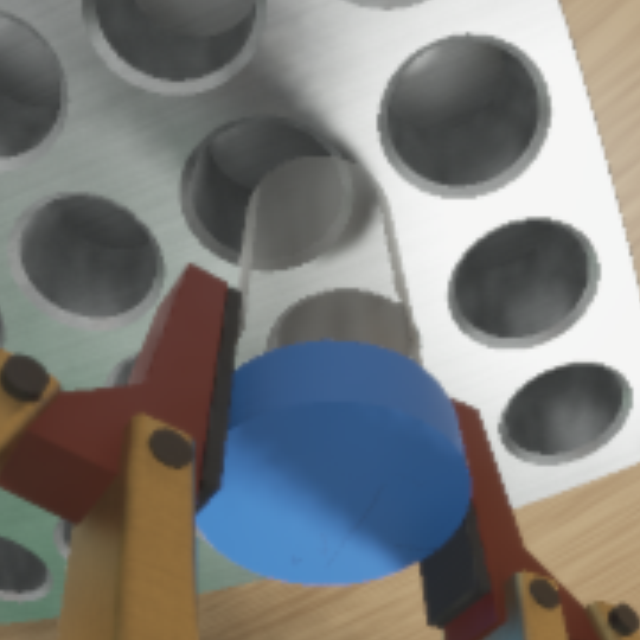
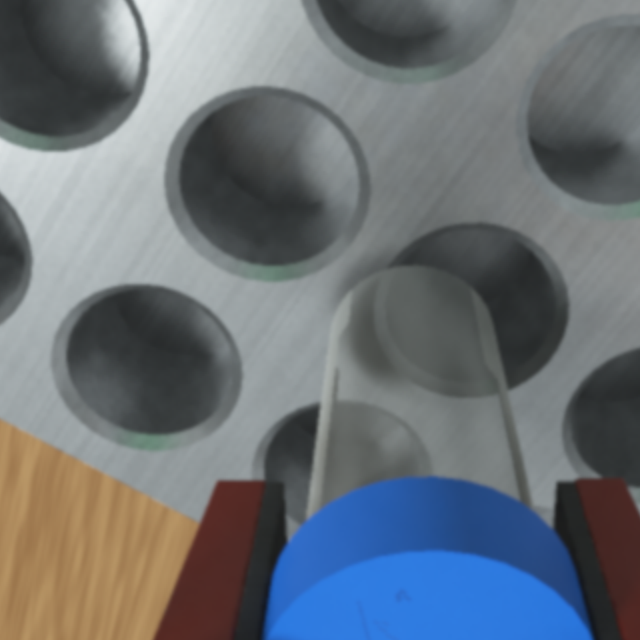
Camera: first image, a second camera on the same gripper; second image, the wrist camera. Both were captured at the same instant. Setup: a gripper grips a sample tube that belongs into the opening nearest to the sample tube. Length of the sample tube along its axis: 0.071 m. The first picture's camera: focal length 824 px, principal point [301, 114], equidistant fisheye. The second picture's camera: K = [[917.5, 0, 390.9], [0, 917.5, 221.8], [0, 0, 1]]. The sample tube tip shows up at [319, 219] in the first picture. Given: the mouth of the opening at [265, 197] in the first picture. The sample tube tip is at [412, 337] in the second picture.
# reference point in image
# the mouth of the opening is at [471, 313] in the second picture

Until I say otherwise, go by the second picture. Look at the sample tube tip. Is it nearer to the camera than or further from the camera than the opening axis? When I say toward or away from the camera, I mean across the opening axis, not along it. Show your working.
The second picture: tip at [412, 337], opening at [471, 313]
The first picture: tip at [319, 219], opening at [265, 197]
Let g be the gap along the axis, d the offset away from the second picture's camera, and s the offset to the right in the second picture
s ≈ -10.5 mm
In the second picture it looks 2.2 mm out along the axis: 0.46 g + 0.89 d + 0.06 s = 2.2
In the first picture it looks 3.4 mm out along the axis: 0.45 g - 0.83 d - 0.32 s = 3.4
Solving: g = 3.0 mm, d = 1.6 mm
Answer: further
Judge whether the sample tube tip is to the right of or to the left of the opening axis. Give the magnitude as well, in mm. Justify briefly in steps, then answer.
Tip at [412, 337], opening at [471, 313]
Gap along the axis ≈ 3.3 mm
Pushed straight in, it lands at [411, 328]
Its miss has a component of 61.1 px to the left
Scale that way ≈ 5.82 px/mm
Offset = 61.1 / 5.82 = 10.5 mm
Answer: 10.5 mm left
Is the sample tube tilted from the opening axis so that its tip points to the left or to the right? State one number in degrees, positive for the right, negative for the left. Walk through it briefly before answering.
Tip at [412, 337]
50 mm back along its center line: [421, 538]
If it were straight, that would be at [421, 538]
The difference has a component of 0.0 px to the right
At about 8.43 px/mm, that's 0.0 / 8.43 = 0.0 mm
Its back end leans asin(0.0 / 50) = 0° that way
Answer: 0
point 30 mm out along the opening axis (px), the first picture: [258, 281]
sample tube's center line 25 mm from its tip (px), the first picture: [322, 292]
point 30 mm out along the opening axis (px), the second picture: [488, 409]
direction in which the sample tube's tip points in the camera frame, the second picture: [0.00, -0.36, 0.93]
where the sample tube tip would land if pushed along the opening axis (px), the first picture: [318, 211]
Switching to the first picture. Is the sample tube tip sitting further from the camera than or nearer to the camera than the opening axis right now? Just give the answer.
further
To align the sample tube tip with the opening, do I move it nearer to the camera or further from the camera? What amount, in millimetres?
3.0 mm nearer
